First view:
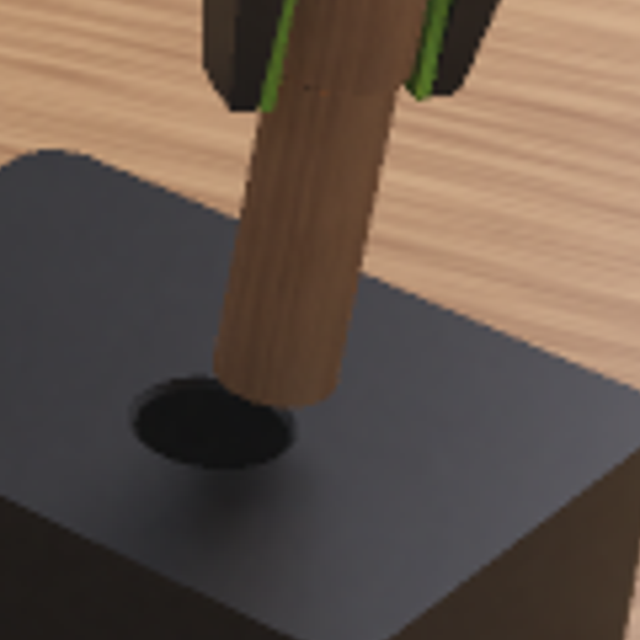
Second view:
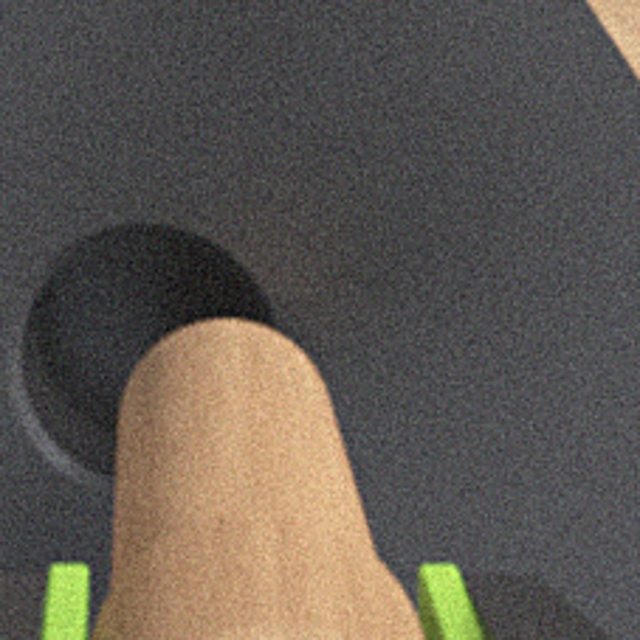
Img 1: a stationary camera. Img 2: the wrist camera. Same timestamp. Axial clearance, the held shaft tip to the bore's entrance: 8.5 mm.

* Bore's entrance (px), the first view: (212, 422)
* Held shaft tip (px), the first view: (274, 371)
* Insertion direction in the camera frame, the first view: [-0.01, 0.83, 0.55]
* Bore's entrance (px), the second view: (143, 361)
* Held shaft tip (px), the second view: (225, 425)
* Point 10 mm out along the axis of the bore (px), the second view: (137, 389)
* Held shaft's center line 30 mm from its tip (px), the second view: (243, 572)
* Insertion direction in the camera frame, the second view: [0.04, 0.05, 1.00]
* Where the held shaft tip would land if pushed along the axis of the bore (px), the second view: (225, 399)
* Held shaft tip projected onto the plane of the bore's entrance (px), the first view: (267, 428)
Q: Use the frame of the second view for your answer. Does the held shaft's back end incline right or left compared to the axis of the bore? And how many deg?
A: Right, 2 degrees
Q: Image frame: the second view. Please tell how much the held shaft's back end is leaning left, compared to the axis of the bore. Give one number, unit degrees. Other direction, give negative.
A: -2
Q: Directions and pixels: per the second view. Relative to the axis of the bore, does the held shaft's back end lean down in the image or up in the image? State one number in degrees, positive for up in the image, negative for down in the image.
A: -3
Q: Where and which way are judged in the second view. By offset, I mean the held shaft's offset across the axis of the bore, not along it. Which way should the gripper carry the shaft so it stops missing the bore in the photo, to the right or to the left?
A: It should carry it to the left.
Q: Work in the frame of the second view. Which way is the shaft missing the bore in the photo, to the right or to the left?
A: It's missing it to the right.
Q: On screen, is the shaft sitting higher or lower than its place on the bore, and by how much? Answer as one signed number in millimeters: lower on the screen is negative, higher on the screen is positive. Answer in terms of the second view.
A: -2.9 mm
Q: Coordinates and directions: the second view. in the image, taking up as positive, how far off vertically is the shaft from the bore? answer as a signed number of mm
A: -2.9 mm
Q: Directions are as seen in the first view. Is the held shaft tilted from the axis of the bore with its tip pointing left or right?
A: Left
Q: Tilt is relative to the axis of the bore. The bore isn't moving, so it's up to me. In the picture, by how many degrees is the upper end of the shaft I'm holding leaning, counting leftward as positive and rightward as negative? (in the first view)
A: -3°
